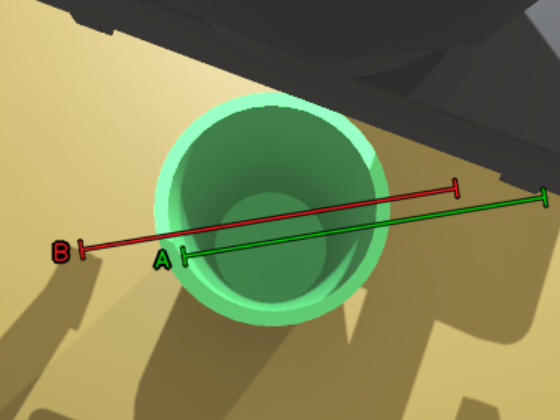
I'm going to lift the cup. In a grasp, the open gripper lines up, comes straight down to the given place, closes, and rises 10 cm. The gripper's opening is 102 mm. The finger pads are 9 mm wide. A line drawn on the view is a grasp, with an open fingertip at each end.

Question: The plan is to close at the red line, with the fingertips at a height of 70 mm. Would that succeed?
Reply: Yes.
